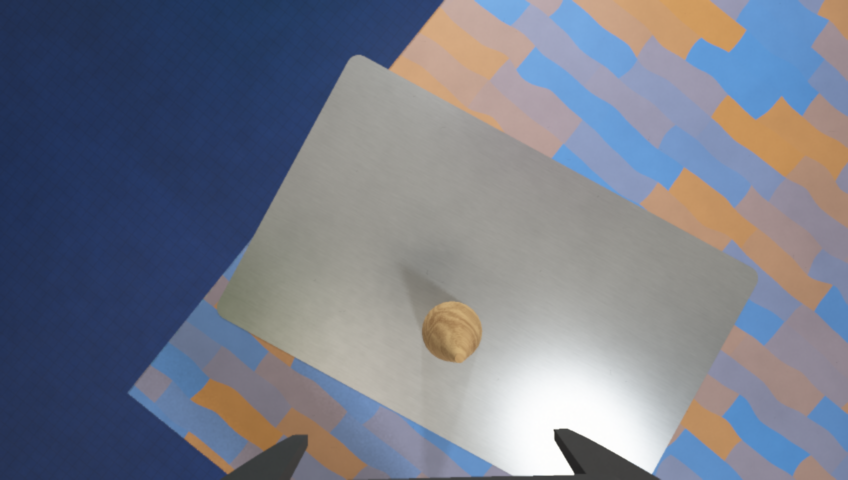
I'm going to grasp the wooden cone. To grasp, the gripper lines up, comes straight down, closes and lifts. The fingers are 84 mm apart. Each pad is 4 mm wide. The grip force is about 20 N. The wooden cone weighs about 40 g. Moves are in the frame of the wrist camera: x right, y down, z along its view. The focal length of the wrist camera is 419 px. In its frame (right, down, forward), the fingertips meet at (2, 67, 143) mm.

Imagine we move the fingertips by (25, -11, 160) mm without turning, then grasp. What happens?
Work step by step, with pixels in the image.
Open fingertips: (403, 318) and (519, 315)
Their height above the table: 64 mm
Way in: clear.
Between the pads: nothing. They close 15 mm to the side of it.
Answer: The fingers miss it, and close on air.

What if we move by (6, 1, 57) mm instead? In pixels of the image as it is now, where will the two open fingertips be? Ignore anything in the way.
(353, 384) and (529, 380)

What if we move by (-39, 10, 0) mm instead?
(193, 468) and (438, 462)

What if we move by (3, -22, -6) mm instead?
(312, 381) and (568, 375)

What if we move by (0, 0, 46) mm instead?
(336, 391) and (521, 386)

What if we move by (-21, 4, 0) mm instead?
(245, 450) and (491, 444)

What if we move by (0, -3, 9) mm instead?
(314, 420) and (545, 414)
